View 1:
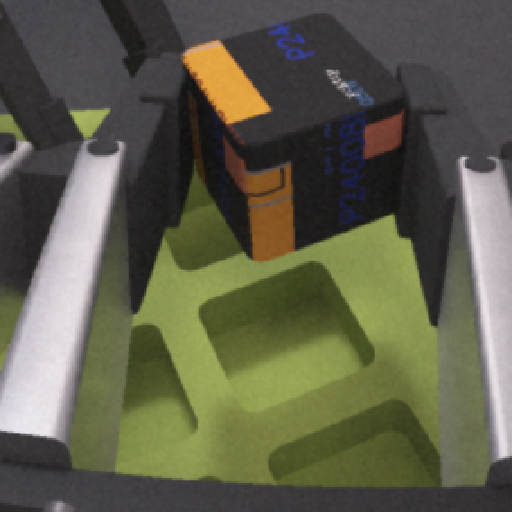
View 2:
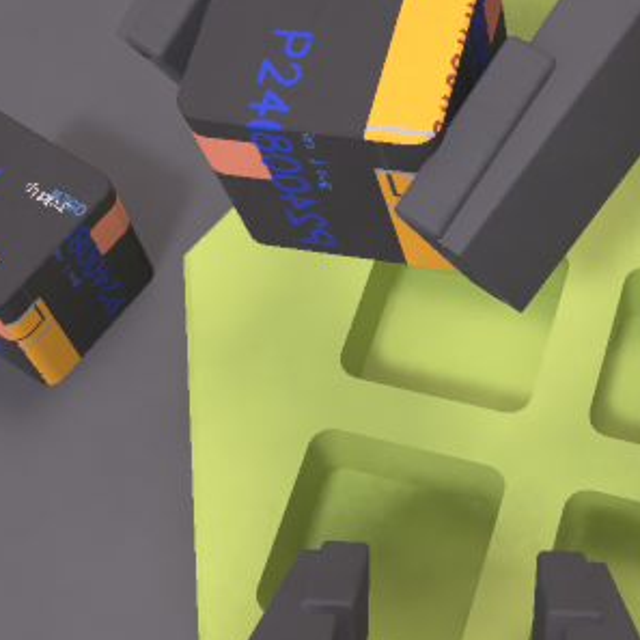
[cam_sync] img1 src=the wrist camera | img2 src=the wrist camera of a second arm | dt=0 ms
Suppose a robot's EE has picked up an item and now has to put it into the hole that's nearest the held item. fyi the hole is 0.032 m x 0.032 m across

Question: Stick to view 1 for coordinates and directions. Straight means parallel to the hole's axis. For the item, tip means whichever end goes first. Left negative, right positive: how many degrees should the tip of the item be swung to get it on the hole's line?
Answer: 3°
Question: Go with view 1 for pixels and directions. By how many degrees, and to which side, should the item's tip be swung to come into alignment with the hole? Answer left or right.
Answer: 3 degrees, right
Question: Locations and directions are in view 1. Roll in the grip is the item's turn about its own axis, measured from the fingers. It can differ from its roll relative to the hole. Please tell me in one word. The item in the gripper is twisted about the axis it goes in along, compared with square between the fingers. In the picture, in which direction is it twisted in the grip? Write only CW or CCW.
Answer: CCW
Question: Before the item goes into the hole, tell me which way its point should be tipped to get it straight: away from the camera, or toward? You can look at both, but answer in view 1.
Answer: Away
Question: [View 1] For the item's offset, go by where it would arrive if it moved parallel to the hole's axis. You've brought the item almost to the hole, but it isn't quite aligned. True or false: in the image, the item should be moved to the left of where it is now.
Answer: True
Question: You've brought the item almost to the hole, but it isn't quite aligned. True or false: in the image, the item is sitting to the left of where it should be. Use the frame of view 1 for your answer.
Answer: False
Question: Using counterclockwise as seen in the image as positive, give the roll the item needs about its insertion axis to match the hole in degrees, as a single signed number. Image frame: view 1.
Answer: -2
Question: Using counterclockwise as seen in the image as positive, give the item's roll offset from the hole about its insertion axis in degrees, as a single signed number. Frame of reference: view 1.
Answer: 2
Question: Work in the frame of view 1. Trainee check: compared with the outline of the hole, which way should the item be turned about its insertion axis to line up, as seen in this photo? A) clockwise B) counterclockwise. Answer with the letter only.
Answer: A
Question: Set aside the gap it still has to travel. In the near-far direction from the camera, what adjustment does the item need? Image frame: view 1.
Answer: Move it nearer the camera.
